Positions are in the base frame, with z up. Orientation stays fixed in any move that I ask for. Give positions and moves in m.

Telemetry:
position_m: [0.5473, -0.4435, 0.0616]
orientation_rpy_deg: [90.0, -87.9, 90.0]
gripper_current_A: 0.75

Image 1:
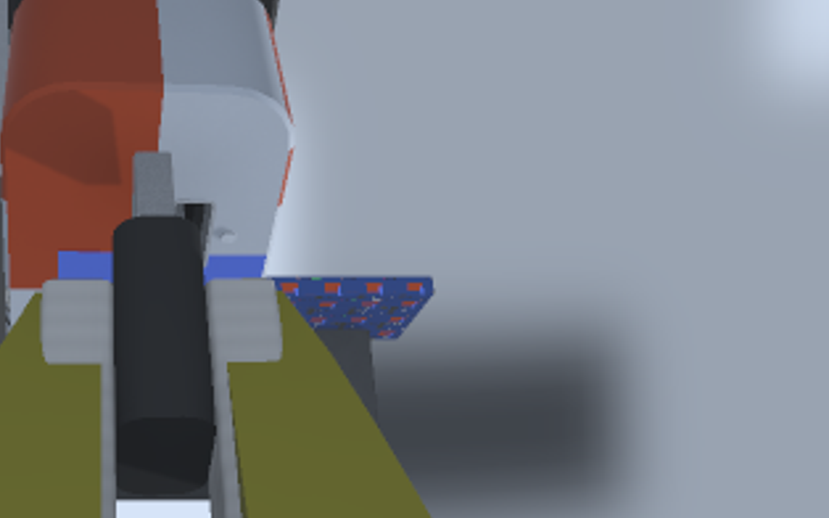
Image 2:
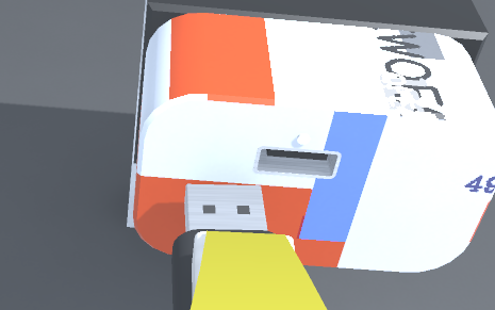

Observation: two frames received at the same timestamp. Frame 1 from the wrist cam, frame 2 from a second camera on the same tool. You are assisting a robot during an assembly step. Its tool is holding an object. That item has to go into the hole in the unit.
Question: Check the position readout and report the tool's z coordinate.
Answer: 0.0616
